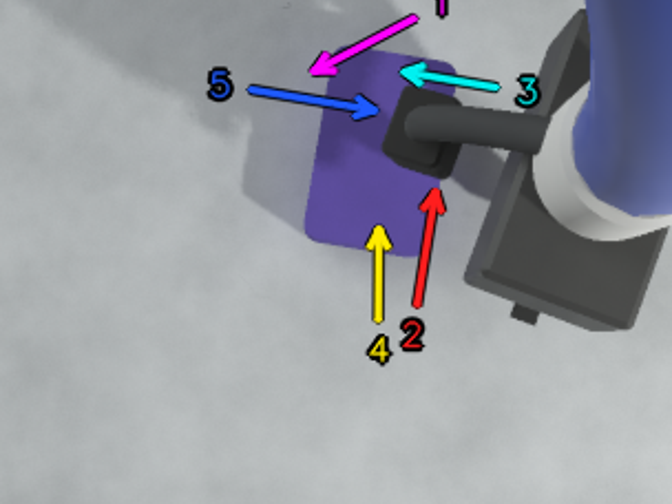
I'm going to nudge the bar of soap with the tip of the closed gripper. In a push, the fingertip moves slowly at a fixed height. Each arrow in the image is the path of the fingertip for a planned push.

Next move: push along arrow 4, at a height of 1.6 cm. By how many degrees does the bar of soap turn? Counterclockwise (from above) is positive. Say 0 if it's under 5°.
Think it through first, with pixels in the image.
The push goes from (378, 319) to (379, 229).
In the image, it goes mostly up.
The center of mass is at (379, 153).
The push's line passes through the center of mass.
Pushing up, through the center of mass, slides it with almost no turn.
Answer: 0
